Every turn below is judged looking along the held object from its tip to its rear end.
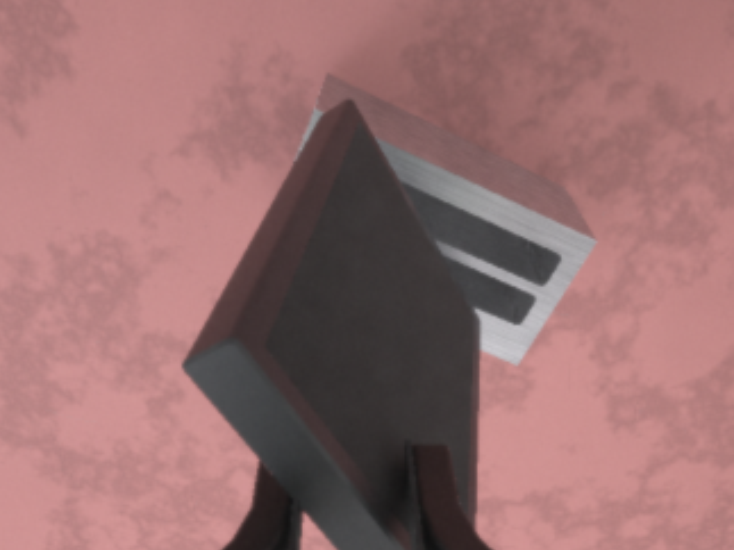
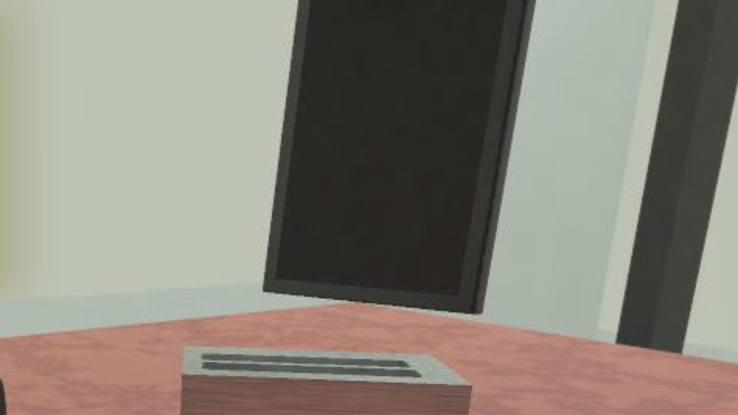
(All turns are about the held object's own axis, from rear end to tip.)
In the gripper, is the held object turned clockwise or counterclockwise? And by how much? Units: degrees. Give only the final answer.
32° clockwise

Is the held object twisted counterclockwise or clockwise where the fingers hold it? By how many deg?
32° clockwise
